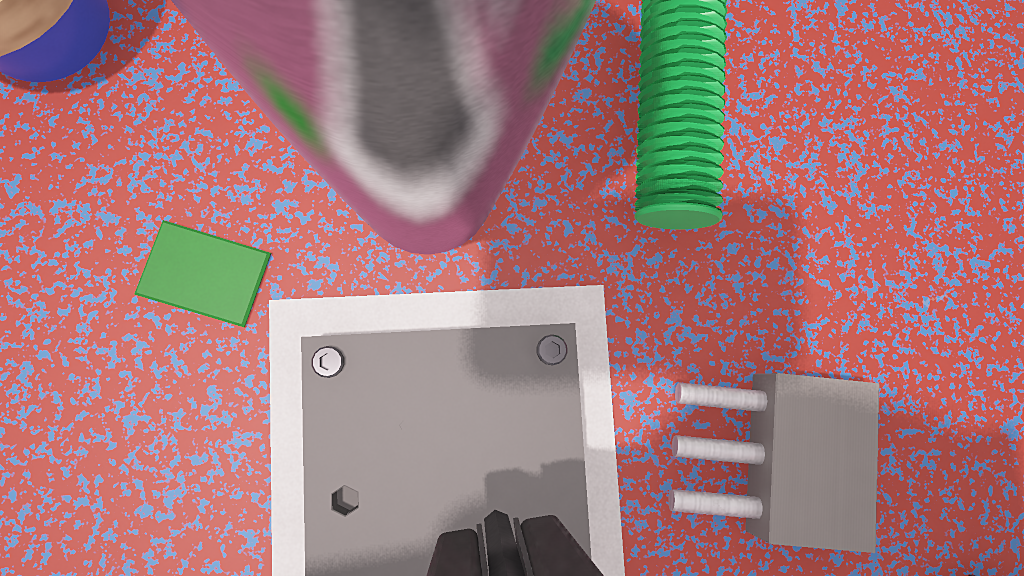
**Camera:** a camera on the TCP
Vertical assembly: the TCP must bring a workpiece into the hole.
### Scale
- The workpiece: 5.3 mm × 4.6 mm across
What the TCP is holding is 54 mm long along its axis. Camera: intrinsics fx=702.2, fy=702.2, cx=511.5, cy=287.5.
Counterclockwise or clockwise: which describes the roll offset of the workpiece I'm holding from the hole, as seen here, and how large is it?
Counterclockwise, 5°.
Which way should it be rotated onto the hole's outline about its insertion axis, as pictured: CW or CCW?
CW
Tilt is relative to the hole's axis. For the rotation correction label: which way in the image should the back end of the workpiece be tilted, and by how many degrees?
Right, 2°
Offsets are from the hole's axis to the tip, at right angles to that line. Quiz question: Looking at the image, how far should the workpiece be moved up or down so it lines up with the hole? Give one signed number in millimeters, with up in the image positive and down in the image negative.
+3.3 mm
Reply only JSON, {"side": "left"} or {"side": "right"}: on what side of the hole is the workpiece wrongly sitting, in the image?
{"side": "right"}
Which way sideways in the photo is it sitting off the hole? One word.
right
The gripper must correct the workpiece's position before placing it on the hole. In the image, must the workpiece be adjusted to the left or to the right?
To the left
